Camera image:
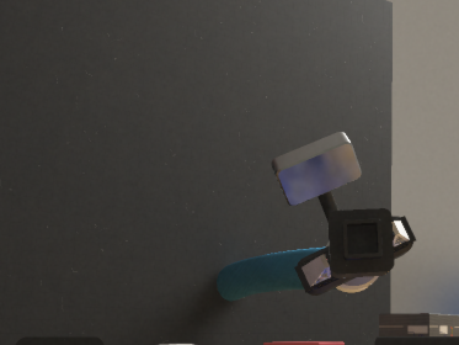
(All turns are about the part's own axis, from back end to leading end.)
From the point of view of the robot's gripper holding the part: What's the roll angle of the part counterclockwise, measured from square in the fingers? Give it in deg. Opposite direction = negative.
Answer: 22
